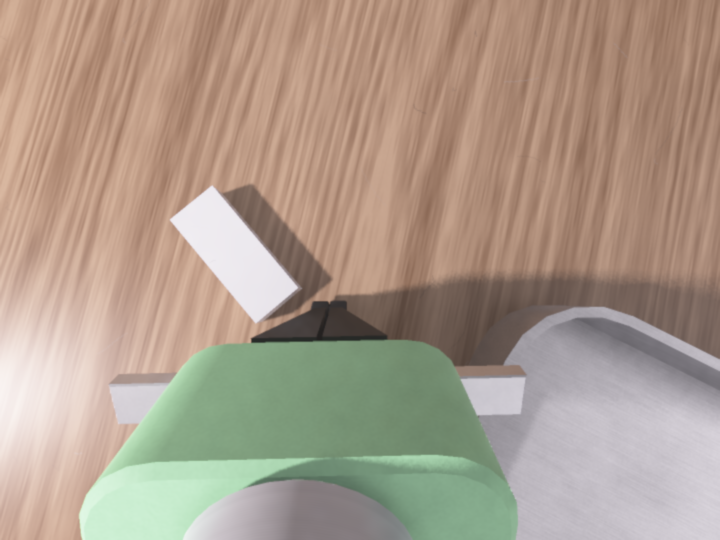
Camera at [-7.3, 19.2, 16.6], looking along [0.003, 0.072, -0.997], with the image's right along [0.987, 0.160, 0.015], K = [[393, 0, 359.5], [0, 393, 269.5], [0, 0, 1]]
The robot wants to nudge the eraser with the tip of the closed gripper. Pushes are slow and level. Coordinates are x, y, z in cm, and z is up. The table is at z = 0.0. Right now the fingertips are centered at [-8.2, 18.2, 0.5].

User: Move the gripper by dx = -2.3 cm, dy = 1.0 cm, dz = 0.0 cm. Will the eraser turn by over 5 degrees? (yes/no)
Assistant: no

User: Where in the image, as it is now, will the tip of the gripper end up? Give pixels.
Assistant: [279, 284]

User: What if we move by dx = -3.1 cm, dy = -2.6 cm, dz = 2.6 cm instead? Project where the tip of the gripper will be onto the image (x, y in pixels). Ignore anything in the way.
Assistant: [222, 382]
